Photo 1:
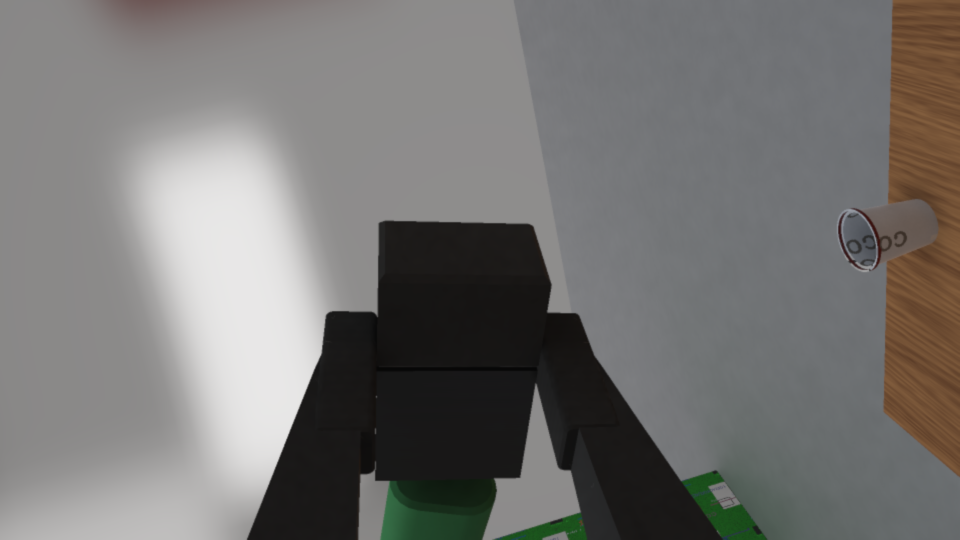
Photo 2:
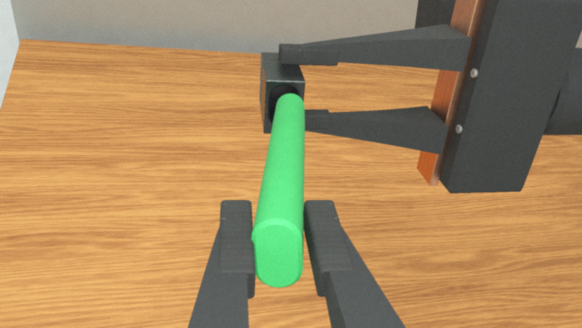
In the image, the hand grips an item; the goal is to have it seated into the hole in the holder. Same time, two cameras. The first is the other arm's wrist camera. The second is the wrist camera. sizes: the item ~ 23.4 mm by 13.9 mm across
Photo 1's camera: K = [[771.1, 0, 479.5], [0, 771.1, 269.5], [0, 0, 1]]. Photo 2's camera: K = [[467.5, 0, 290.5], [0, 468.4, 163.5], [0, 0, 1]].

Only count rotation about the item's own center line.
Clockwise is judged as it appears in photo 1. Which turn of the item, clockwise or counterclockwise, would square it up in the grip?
counterclockwise
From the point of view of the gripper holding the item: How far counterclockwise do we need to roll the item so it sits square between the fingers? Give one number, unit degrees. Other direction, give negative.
-6
